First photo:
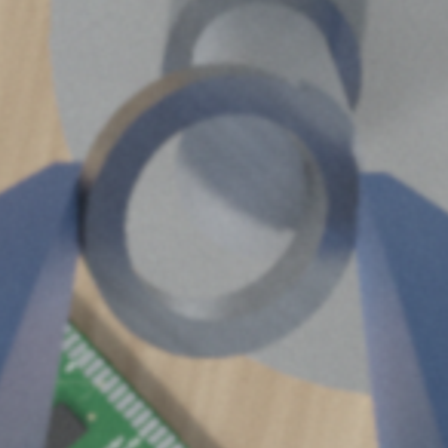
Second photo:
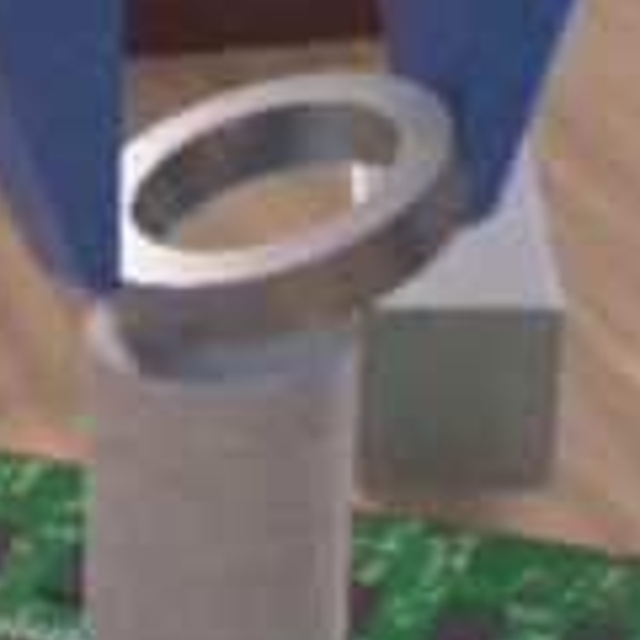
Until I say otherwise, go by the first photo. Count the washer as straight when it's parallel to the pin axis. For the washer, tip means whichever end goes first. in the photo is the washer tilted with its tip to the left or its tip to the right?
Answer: left
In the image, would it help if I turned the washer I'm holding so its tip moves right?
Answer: Yes
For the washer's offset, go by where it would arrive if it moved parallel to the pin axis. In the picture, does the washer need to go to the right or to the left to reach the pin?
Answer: It needs to go to the right.
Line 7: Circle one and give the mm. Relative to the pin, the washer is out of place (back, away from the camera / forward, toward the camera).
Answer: Back, away from the camera, 2 mm
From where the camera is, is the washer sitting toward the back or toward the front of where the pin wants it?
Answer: back
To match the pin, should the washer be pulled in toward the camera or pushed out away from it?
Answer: Pulled in
